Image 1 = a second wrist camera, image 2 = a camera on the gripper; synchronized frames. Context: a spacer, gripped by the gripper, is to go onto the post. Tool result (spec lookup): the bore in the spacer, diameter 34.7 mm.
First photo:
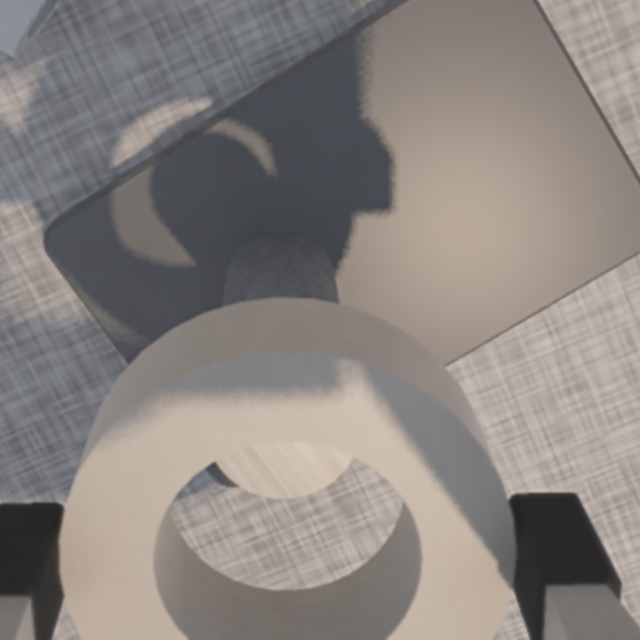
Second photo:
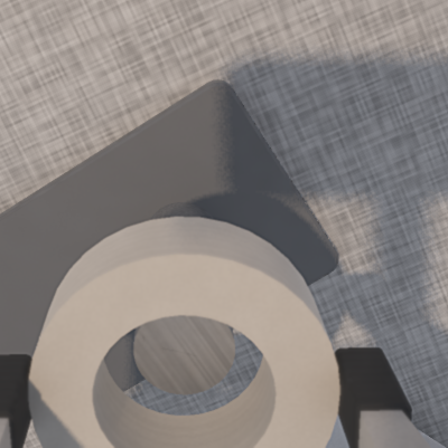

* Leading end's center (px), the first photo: [286, 486]
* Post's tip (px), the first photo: [283, 431]
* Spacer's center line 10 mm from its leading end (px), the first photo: [286, 524]
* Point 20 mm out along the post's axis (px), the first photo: [284, 501]
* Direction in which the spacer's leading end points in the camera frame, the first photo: [-0.01, -0.27, 0.96]
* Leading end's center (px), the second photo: [183, 345]
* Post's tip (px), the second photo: [184, 350]
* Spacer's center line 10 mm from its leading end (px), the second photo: [183, 371]
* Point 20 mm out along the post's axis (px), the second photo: [185, 403]
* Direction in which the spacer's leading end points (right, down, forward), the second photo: [0.00, -0.27, 0.96]
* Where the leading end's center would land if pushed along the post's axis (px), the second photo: [182, 329]
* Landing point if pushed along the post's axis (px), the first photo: [285, 463]

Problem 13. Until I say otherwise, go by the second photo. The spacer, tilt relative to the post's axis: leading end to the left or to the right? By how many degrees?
0 degrees

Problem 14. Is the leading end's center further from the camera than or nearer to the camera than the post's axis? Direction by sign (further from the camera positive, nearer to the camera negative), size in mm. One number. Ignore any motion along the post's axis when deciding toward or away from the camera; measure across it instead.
-5.3

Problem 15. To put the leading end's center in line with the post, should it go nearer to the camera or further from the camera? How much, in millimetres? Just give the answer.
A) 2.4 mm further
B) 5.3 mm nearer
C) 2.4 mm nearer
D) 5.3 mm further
D

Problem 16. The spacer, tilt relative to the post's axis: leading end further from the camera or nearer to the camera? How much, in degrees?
0 degrees

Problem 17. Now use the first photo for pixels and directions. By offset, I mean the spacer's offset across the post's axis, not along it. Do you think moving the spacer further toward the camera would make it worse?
No

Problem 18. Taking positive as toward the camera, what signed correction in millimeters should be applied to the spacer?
+5.3 mm
